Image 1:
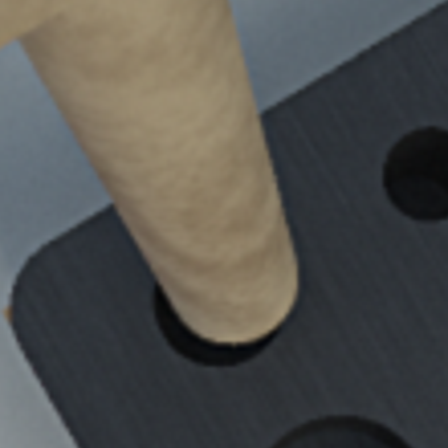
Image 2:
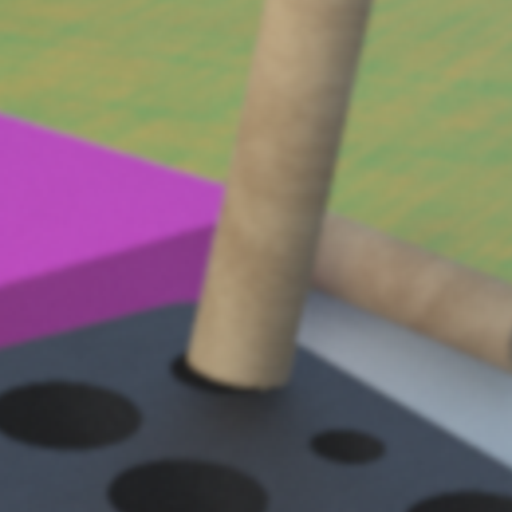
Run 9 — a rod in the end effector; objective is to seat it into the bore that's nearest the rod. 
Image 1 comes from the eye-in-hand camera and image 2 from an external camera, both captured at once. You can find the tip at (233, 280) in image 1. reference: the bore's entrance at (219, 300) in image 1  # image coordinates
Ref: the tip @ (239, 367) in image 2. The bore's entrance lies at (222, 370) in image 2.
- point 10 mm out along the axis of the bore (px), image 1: (213, 284)
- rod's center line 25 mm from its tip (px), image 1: (199, 197)
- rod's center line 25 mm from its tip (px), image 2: (271, 217)
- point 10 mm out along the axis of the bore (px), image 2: (227, 312)
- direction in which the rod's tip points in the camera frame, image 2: [-0.22, 0.95, 0.23]
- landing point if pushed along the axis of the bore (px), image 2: (238, 375)
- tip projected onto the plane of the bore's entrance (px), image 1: (234, 282)
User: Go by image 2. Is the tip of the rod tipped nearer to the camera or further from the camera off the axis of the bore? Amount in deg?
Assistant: 6° nearer
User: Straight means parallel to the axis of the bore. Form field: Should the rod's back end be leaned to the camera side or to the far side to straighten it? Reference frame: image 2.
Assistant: The back end should be leaned 6° to the camera side.
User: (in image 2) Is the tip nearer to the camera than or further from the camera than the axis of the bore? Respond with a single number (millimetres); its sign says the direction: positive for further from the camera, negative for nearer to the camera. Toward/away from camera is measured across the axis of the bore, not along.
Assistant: -1.5
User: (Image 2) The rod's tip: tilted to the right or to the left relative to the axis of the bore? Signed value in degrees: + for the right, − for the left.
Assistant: -7
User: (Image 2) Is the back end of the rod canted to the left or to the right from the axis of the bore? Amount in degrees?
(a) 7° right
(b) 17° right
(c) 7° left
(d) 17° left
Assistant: a
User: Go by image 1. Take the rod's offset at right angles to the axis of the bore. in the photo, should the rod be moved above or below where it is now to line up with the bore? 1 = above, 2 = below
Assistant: 2
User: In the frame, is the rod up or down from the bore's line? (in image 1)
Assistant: It's up from the line in the frame.
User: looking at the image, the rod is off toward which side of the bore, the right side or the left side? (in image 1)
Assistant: the right side
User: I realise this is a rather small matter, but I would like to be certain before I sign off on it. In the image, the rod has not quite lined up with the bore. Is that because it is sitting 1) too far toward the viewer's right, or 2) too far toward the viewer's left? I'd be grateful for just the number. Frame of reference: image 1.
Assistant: 1
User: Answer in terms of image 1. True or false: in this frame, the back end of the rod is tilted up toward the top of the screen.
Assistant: True
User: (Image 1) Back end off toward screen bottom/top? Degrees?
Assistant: Toward screen top, 8°
